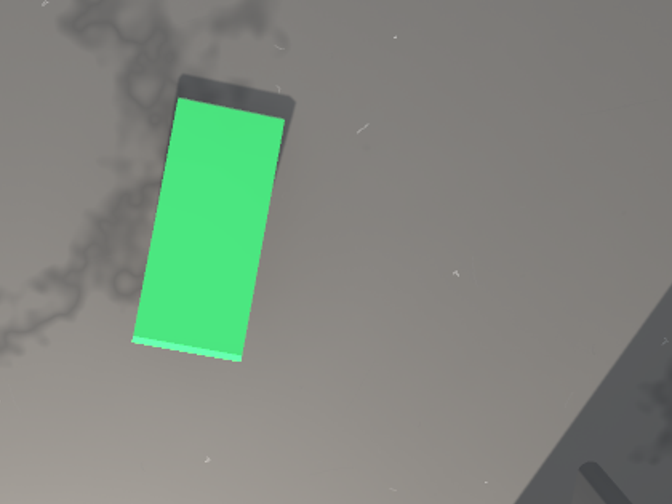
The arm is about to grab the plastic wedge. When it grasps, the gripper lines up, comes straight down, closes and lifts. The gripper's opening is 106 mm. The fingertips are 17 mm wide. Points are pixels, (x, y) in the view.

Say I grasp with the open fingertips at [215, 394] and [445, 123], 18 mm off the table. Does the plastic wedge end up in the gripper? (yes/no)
no
